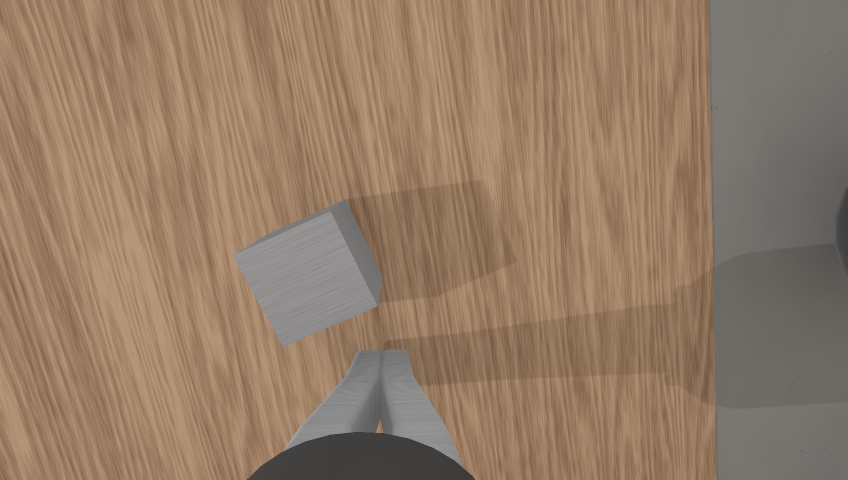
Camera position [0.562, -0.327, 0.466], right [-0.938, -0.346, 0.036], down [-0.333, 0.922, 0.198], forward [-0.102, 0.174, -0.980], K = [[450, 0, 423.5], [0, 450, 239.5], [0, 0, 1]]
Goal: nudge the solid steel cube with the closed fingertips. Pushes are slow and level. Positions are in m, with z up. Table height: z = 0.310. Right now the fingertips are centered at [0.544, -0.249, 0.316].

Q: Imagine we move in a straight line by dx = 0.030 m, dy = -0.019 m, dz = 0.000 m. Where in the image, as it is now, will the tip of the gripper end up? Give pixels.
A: [317, 300]

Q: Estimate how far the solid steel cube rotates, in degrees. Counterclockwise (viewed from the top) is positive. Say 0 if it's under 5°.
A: -24

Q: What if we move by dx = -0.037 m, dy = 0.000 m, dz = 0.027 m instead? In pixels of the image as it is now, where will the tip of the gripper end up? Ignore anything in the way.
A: [489, 452]
